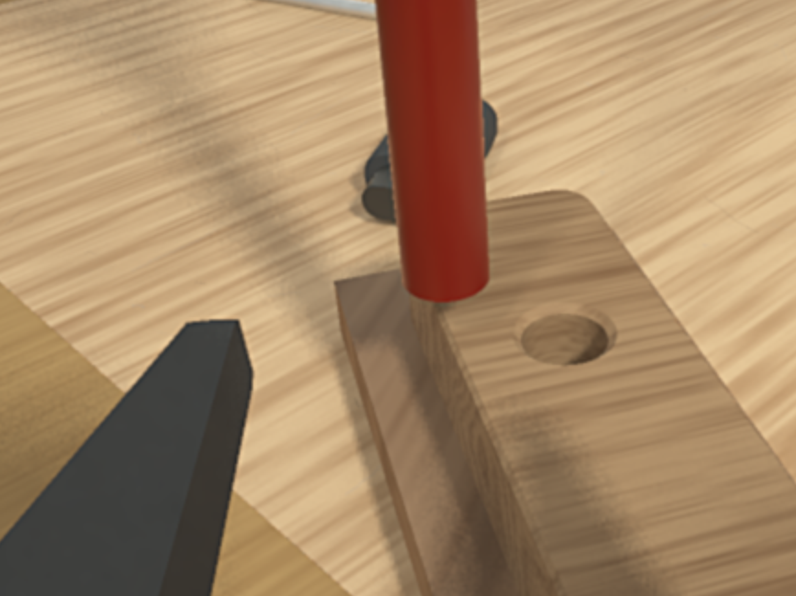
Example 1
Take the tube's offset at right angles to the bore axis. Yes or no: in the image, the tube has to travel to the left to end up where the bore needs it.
No
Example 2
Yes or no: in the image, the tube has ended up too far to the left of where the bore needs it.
Yes
